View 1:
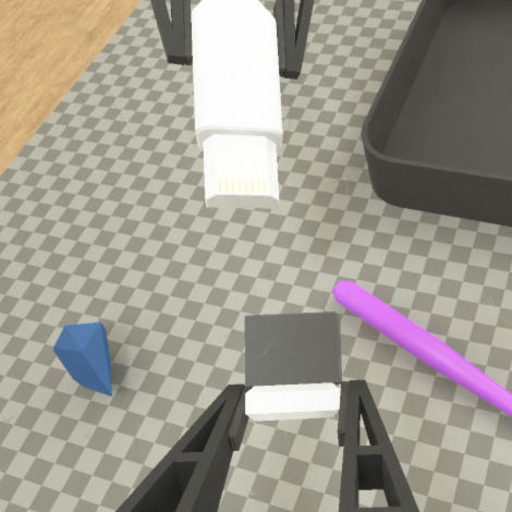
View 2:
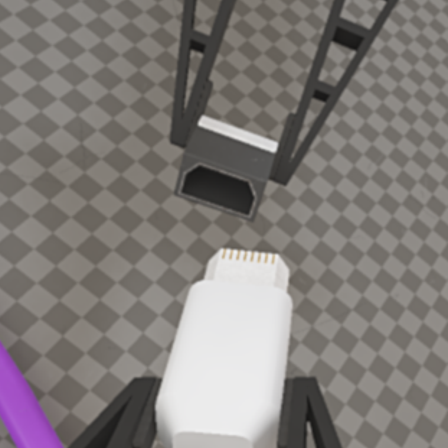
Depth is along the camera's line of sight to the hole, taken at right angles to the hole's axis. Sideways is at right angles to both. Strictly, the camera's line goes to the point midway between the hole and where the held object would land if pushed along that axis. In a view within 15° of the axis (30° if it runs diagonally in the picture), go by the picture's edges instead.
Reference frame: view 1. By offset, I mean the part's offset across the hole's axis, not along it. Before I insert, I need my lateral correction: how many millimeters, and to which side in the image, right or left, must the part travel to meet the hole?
11.8 mm, right
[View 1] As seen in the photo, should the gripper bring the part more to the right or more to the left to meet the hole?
It should bring it more to the right.
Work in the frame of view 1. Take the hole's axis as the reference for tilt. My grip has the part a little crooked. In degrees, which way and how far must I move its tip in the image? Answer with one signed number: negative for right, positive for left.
2°
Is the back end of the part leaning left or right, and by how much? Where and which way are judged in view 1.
Left, 2°
